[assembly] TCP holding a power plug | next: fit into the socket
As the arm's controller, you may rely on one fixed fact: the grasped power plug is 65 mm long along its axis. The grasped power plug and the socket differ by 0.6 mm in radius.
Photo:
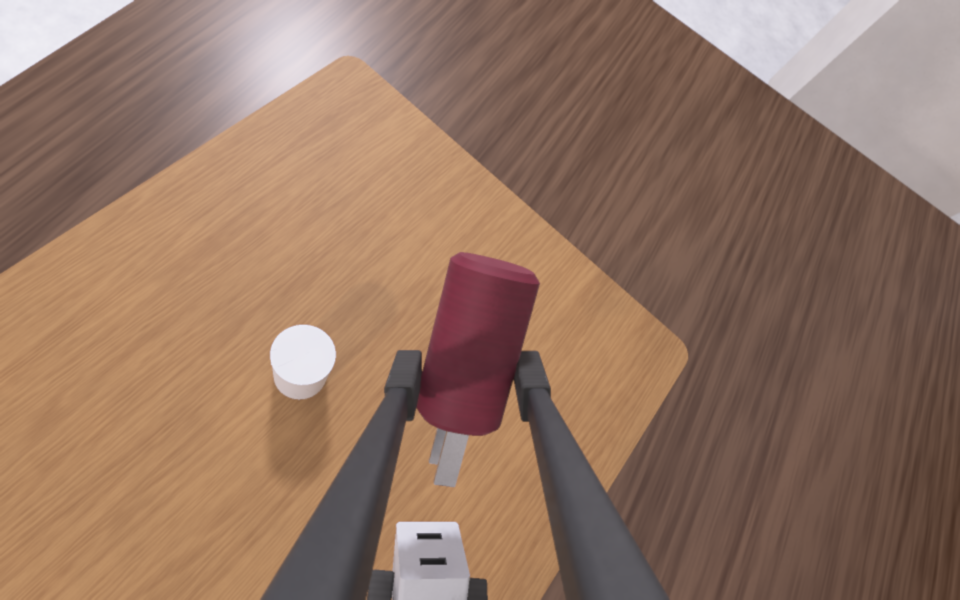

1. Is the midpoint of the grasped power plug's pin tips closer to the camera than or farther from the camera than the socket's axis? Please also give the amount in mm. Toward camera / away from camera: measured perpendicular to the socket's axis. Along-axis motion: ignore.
4.6 mm closer
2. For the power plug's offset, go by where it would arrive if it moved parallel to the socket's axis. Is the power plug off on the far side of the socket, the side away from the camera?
No
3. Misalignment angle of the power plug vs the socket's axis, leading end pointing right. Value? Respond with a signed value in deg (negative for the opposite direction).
-8
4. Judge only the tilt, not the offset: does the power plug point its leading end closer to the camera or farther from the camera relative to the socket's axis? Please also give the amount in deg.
2 degrees closer
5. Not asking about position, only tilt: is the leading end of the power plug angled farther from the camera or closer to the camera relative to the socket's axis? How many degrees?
2 degrees closer
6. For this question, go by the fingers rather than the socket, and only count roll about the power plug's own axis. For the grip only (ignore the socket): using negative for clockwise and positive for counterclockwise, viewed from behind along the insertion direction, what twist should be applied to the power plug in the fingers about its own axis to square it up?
-10°
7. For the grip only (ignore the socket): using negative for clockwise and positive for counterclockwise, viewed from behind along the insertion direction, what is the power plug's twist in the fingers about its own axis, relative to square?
10°
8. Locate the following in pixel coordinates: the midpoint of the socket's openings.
[431, 548]
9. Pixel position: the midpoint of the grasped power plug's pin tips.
[441, 474]
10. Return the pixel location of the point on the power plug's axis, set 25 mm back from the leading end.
[461, 396]
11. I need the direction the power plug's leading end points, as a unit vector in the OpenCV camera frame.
[-0.25, 0.95, 0.18]
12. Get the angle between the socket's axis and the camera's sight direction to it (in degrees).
55
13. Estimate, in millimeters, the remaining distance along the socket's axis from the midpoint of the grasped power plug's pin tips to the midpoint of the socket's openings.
28.3 mm
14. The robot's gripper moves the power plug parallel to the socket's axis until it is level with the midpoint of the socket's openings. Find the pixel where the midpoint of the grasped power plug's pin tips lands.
[432, 557]
